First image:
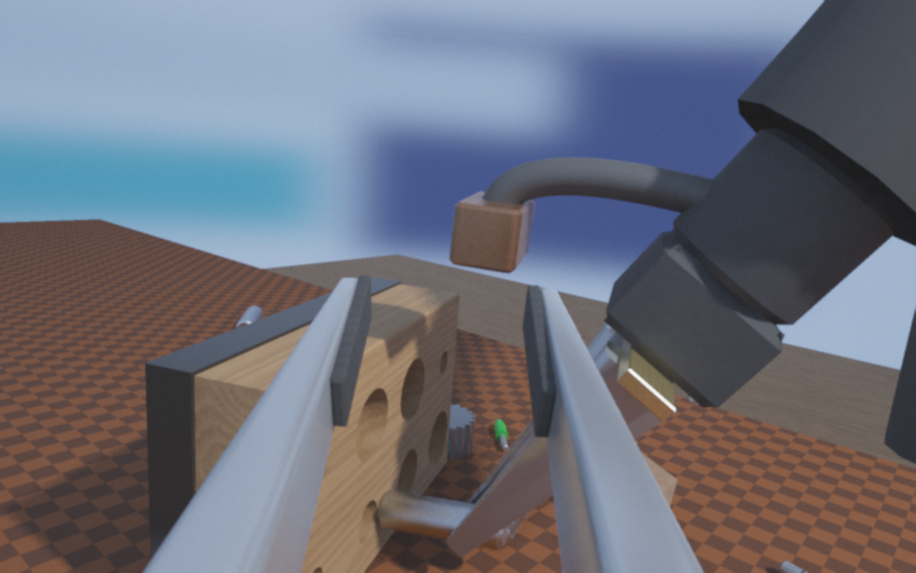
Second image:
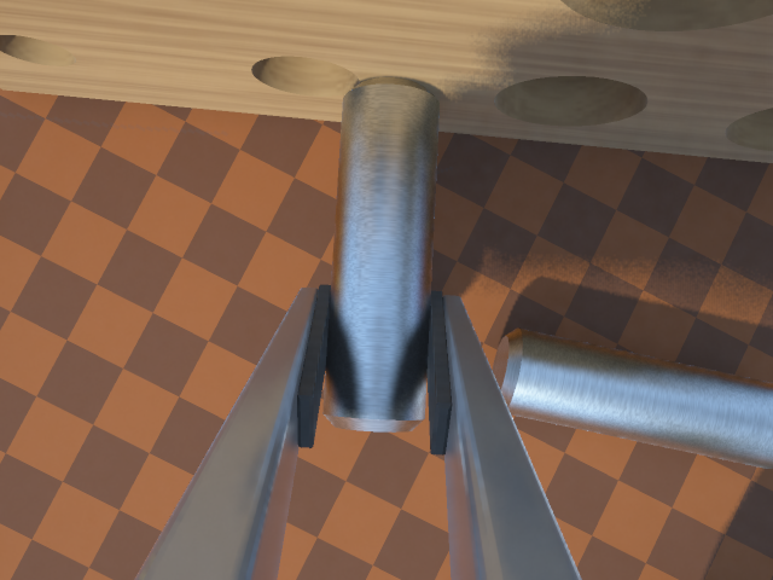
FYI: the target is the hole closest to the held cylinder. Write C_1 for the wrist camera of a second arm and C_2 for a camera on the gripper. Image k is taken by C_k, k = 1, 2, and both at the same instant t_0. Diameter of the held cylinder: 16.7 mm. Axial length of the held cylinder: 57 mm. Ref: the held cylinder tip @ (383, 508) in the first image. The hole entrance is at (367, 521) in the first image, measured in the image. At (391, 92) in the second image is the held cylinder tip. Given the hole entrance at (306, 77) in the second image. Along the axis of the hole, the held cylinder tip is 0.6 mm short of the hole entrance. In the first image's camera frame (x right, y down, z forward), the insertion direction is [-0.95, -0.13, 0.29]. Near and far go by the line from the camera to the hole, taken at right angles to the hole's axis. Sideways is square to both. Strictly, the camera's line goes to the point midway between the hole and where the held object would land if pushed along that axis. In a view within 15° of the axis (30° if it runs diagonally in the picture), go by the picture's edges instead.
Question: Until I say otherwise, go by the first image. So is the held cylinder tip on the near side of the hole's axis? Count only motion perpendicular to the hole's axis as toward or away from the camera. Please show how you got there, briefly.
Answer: The first image: leading end at (383, 508), hole at (367, 521)
The second image: leading end at (391, 92), hole at (306, 77)
Let g be the gap along the axis, d the offset away from the first image's camera, and s the offset downward in the first image
s ≈ -6.9 mm
In the first image it looks 5.0 mm out along the axis: 0.94 g + 0.35 d = 5.0
In the second image it looks 14.7 mm across the axis (right is positive): 0.88 d - 0.47 s = 14.7
Solving: g = 0.5 mm, d = 13.0 mm
Answer: No

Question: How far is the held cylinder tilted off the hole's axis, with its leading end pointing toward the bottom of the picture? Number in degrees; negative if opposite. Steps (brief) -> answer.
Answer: Leading end at (383, 508)
50 mm back along its center line: (490, 527)
If it were straight, that would be at (489, 535)
The difference has a component of 8.1 px toward the top of the picture
At about 2.46 px/mm, that's 8.1 / 2.46 = 3.3 mm
Its tail end leans asin(3.3 / 50) = 4° that way, so its leading end points toward the bottom of the picture
Answer: 4
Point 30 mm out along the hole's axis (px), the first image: (433, 538)
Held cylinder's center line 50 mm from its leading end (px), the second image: (375, 386)
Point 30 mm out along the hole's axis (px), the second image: (290, 254)
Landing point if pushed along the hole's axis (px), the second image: (392, 89)
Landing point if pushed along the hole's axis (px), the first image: (381, 508)

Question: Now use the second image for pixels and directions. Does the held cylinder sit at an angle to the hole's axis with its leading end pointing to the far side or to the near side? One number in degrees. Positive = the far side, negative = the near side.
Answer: 4

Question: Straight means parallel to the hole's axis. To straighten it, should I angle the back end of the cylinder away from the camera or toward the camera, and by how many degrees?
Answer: Away from the camera, 4 degrees
